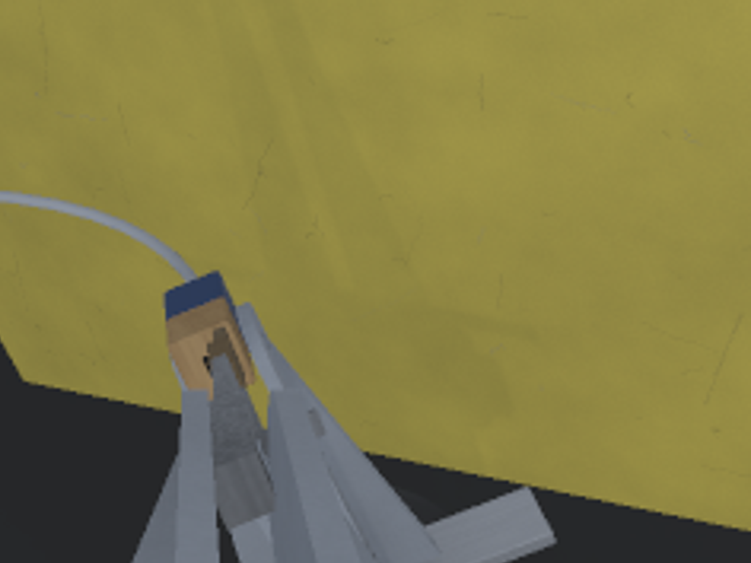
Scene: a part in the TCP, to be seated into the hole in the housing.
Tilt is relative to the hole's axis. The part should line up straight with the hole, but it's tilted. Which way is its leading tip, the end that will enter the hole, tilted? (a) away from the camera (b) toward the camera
a
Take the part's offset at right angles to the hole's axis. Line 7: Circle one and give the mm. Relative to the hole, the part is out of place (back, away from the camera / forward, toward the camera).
Forward, toward the camera, 19 mm
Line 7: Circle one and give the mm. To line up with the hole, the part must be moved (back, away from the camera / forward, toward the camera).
Back, away from the camera, 19 mm
